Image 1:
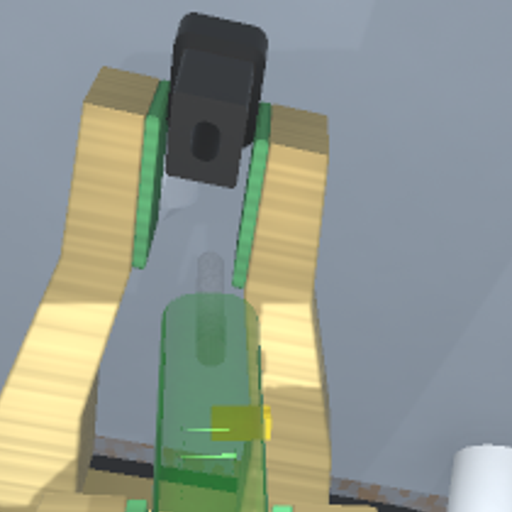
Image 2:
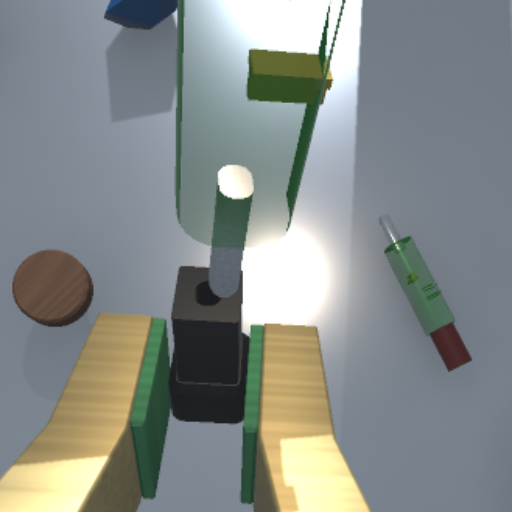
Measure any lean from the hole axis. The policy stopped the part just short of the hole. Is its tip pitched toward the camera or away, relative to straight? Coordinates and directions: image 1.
Its tip is pitched toward the camera.
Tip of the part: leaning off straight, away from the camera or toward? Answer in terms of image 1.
Toward
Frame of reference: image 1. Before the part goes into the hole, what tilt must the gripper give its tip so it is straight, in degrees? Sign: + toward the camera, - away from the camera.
-6.6°
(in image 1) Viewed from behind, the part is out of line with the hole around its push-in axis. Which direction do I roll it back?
Clockwise
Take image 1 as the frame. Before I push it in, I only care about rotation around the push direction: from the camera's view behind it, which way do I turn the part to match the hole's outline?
Clockwise
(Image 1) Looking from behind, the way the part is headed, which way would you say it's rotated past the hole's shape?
Counterclockwise.
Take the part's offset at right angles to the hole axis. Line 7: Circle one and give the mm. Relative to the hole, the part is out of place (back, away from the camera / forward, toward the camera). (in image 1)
Back, away from the camera, 9.6 mm
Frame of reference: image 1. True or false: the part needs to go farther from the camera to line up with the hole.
False
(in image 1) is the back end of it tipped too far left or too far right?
right
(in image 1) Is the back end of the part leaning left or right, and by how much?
Right, 5.7°
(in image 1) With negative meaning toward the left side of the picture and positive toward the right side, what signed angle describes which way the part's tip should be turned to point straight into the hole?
+5.7°
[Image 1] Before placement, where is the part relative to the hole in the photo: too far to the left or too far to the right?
It's too far to the right.
